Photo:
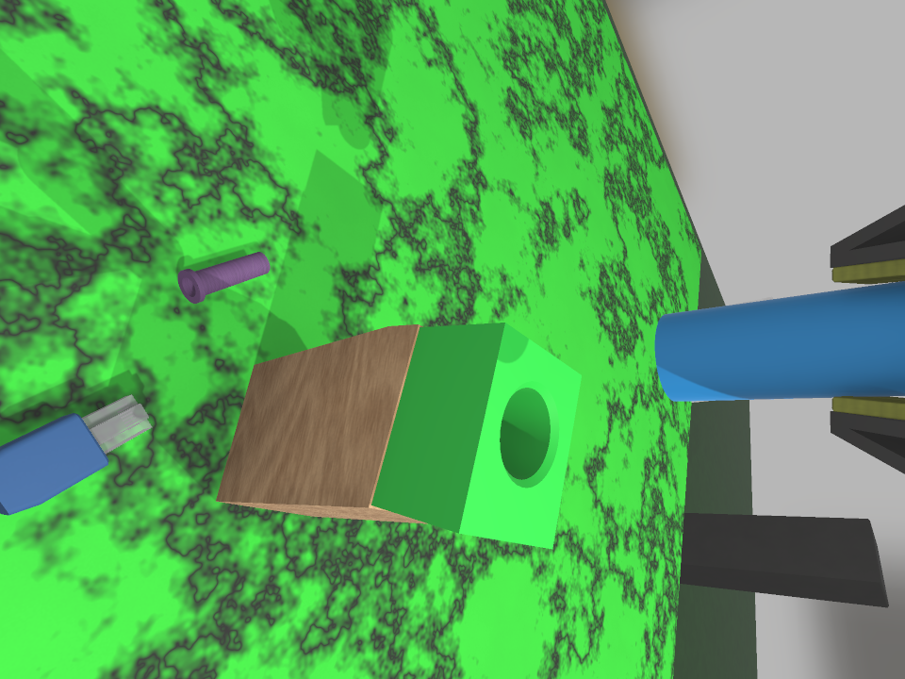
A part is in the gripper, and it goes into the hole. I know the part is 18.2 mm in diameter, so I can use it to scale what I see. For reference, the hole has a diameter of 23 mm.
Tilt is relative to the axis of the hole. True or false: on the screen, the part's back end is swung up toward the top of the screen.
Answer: True

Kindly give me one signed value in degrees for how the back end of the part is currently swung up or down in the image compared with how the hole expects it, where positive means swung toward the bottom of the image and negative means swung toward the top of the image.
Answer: -4.8°

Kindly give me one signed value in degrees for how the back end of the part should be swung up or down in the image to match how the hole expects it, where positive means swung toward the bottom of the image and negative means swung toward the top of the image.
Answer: +4.8°

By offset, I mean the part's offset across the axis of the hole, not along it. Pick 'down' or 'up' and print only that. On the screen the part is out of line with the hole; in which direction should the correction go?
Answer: down
